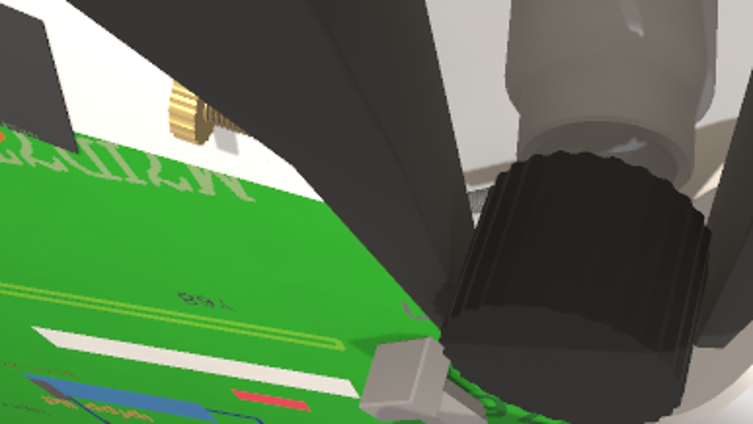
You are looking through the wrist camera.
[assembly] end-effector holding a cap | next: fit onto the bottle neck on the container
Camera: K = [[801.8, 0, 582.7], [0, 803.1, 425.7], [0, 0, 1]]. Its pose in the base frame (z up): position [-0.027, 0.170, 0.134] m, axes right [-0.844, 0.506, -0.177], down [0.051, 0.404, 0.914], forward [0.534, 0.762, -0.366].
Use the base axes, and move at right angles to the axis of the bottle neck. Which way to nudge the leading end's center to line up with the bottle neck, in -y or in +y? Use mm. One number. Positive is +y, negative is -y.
6.3
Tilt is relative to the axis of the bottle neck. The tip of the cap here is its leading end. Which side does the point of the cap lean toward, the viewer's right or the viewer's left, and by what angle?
The viewer's right, 10°
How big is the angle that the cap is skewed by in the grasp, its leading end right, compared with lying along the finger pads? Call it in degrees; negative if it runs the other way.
10
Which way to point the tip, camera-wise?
Toward the camera.
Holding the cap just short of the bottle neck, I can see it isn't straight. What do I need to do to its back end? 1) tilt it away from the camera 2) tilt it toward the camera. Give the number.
1
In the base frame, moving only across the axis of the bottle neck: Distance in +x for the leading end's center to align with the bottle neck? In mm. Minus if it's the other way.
3.6
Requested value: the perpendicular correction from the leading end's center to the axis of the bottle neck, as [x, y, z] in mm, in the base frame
[3.6, 6.3, -1.4]
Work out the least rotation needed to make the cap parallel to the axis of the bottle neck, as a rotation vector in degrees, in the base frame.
[-15, -2, 1]
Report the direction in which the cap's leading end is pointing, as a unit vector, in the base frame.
[-0.04, 0.04, -1.00]
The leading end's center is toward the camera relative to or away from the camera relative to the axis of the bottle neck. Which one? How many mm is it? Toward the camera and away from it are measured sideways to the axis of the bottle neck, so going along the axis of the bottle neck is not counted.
7.4 mm toward
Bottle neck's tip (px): x=604, y=169
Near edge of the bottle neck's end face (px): x=607, y=121
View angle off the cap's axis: 55°
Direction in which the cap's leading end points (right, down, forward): [0.23, -0.90, 0.37]
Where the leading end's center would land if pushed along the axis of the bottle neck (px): x=603, y=144
